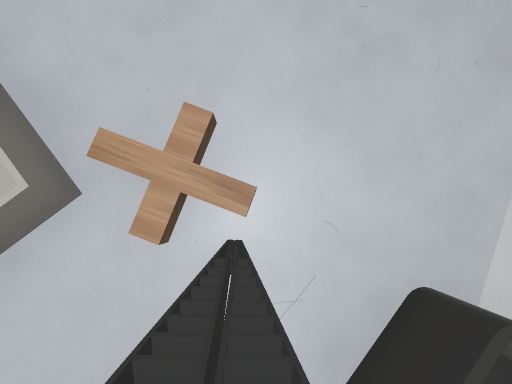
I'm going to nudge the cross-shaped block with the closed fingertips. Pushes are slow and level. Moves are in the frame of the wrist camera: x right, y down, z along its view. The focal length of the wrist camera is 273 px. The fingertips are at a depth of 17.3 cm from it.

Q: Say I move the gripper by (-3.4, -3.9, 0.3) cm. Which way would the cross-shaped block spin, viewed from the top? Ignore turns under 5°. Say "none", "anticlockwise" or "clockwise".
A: none
